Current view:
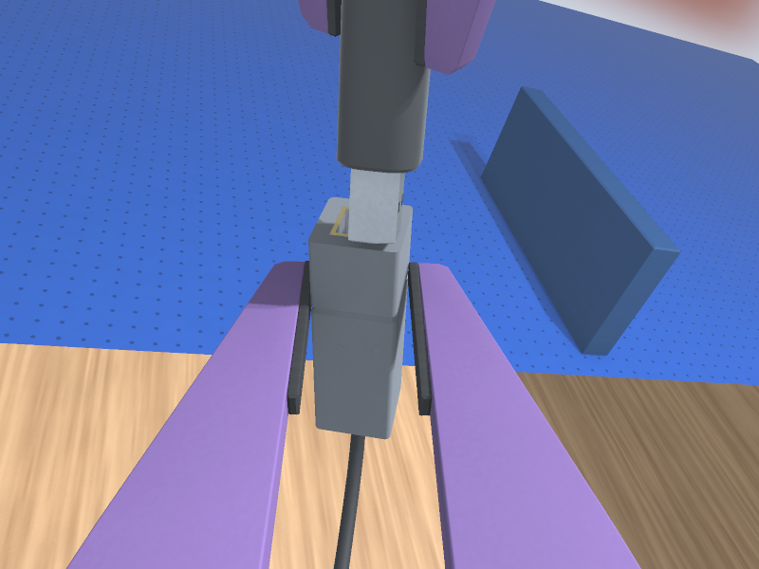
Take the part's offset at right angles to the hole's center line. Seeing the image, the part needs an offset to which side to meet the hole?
The left

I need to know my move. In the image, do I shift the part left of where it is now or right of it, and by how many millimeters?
Left of it, 2.1 mm

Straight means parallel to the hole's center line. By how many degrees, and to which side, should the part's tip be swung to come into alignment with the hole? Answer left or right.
2 degrees, right

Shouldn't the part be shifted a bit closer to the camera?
No

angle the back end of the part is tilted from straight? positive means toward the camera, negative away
-10°
